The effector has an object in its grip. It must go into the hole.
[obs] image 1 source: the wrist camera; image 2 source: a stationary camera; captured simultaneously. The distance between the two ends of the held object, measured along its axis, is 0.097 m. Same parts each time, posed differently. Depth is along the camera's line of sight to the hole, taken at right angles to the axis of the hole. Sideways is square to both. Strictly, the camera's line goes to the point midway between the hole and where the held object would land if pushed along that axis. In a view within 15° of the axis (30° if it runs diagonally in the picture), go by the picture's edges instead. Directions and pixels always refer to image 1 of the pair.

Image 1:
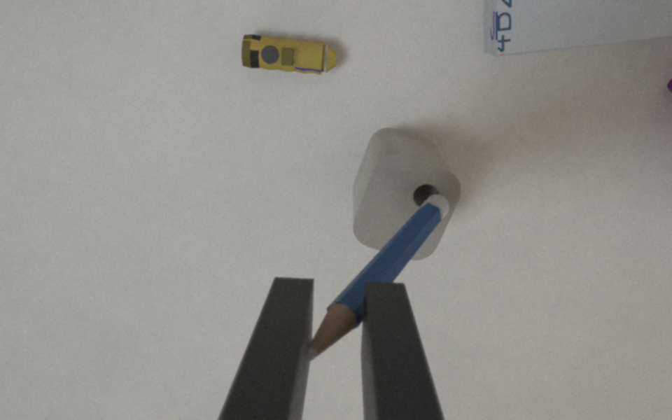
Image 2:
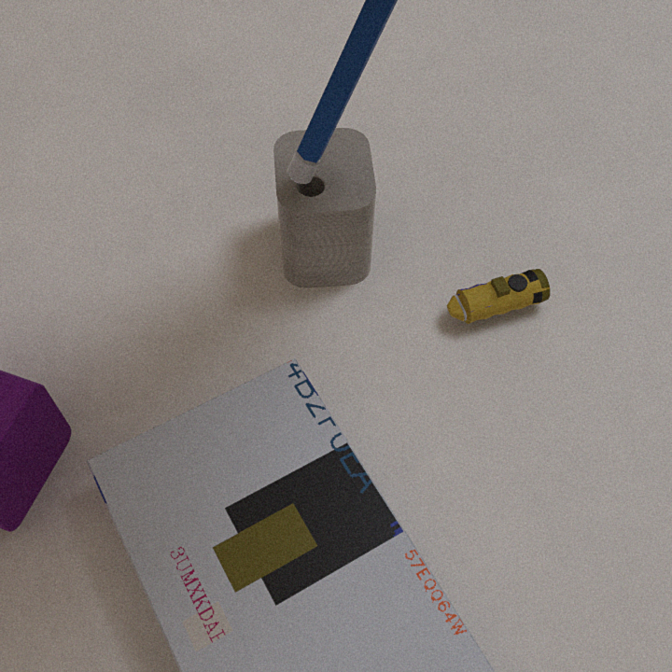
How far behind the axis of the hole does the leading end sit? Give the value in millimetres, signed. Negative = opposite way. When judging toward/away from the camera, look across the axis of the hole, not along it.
3
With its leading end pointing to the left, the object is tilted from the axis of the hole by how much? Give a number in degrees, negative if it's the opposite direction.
-23
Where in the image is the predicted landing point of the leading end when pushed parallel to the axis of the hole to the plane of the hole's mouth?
[436, 200]

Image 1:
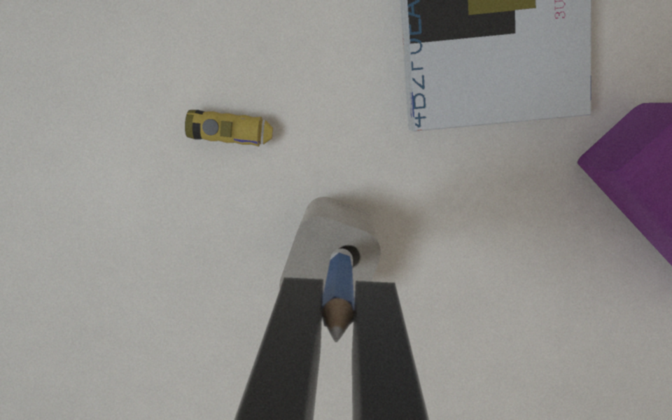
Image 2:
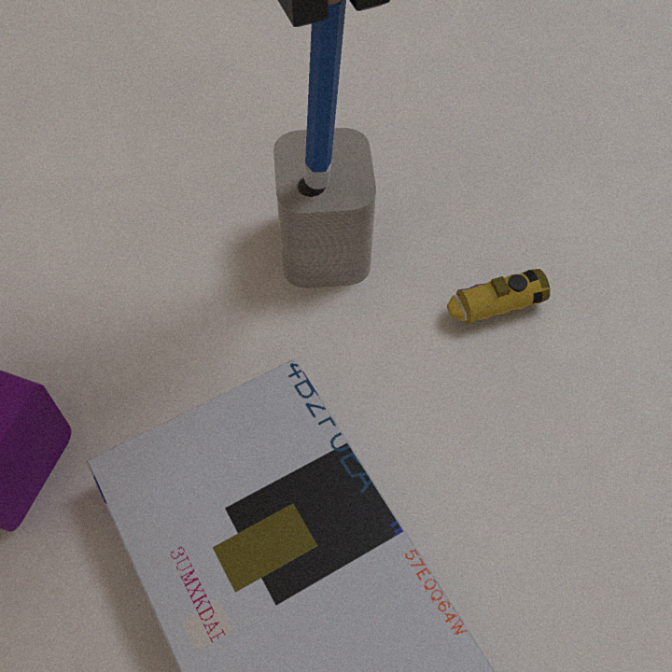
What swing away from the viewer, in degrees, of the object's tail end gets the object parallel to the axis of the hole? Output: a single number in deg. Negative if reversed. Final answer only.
8
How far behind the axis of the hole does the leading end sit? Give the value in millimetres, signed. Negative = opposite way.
1
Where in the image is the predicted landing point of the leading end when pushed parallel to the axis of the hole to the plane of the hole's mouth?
[341, 258]

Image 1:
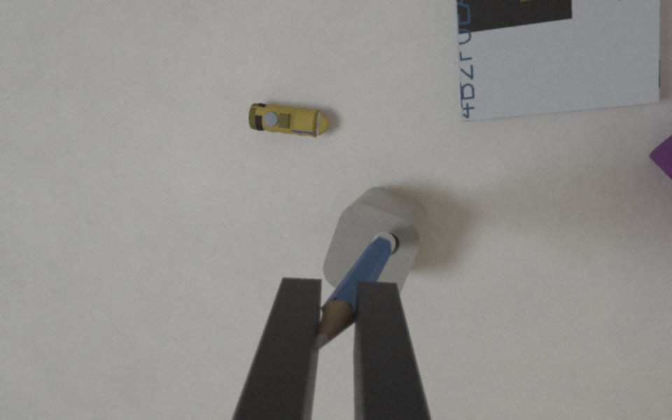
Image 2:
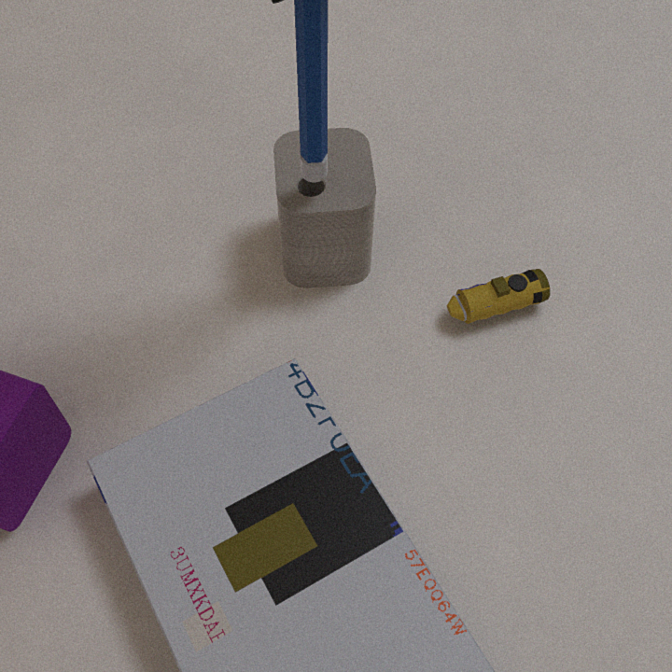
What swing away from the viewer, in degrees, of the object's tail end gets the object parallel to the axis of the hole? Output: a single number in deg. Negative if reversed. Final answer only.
3
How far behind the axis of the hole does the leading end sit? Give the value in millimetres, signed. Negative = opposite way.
-3
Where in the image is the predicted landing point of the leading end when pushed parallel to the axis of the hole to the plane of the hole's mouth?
[387, 236]
